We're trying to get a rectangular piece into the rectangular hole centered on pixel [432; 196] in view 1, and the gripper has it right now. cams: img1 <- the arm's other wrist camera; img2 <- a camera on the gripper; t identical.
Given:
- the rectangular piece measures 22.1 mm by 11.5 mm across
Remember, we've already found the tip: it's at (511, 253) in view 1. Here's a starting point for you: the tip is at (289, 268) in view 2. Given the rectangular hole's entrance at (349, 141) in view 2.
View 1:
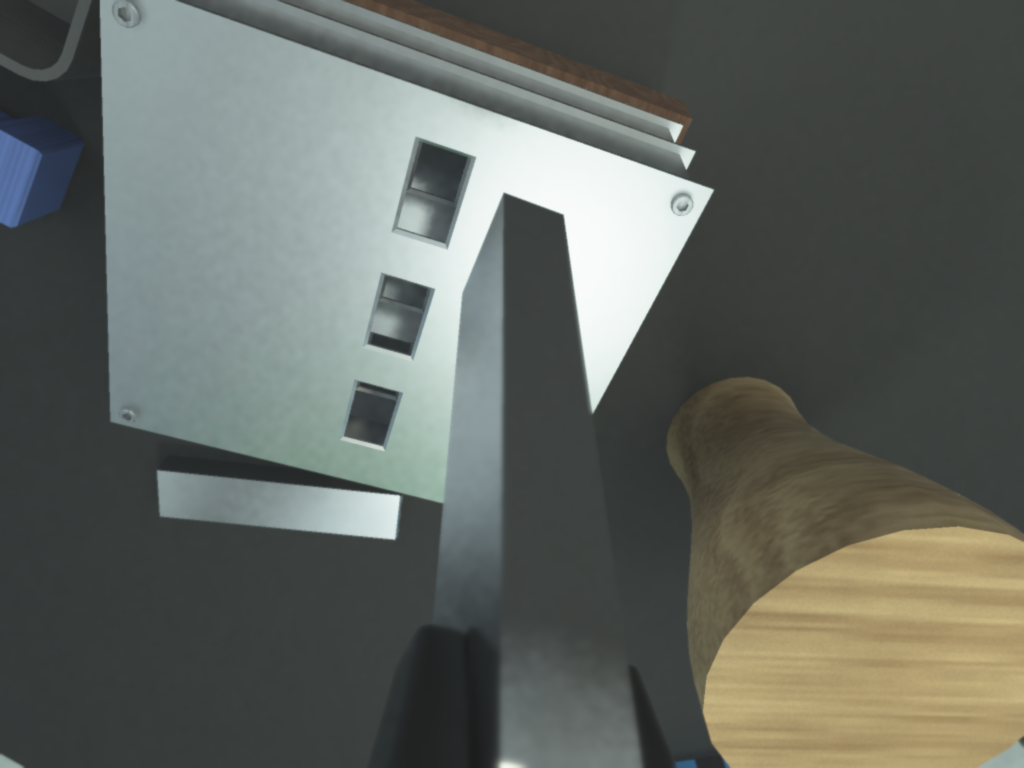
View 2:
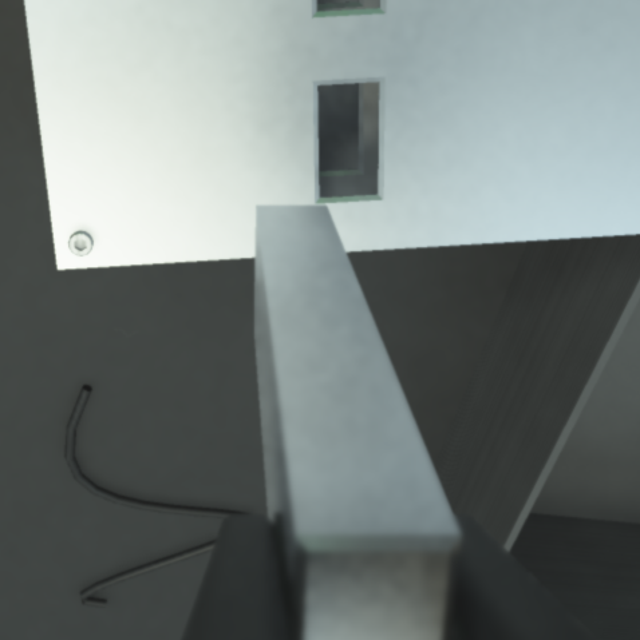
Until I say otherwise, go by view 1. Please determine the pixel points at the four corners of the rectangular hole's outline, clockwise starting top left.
(418, 141), (471, 159), (444, 245), (396, 230)

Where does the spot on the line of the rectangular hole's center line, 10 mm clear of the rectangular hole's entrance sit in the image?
(427, 214)

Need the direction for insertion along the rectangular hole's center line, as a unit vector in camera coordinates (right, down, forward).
[0.03, -0.62, 0.78]

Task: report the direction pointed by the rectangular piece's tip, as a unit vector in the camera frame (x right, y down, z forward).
[-0.01, -0.64, 0.77]

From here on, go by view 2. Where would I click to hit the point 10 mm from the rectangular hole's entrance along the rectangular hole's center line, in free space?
(357, 151)

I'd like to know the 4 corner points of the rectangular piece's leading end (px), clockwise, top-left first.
(260, 208), (321, 208), (316, 325), (258, 325)

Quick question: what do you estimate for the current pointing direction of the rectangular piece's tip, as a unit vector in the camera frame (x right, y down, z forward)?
[0.00, -0.37, 0.93]

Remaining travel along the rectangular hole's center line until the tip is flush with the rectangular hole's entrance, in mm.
40.4 mm

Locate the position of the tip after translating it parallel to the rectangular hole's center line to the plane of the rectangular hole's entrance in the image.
(269, 207)

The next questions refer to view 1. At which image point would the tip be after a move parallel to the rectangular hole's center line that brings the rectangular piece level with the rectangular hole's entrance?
(516, 169)

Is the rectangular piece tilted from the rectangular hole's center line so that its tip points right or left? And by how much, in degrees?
2.2° left

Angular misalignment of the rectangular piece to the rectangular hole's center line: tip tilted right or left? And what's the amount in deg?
2.2° left

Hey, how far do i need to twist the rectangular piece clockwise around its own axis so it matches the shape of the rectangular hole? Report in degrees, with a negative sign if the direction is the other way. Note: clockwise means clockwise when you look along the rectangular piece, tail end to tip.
-2.9

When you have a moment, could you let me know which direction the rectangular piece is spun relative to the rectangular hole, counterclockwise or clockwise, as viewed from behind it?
Clockwise

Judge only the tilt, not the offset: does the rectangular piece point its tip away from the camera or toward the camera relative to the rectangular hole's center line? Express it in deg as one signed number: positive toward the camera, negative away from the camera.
0.7

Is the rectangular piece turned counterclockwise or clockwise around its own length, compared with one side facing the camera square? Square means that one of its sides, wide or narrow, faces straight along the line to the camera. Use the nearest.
clockwise

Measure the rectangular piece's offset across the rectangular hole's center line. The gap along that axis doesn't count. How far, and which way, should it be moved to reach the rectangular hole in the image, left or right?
18.0 mm left

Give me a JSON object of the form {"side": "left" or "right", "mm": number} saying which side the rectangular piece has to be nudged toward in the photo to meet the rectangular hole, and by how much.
{"side": "left", "mm": 18.0}

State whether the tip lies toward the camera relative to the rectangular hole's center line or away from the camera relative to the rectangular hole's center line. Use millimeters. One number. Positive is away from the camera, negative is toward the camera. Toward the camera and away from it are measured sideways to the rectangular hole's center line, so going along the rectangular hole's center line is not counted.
-10.5

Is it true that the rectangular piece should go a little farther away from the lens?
Yes

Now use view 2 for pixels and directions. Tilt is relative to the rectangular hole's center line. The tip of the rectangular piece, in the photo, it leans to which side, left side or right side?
right
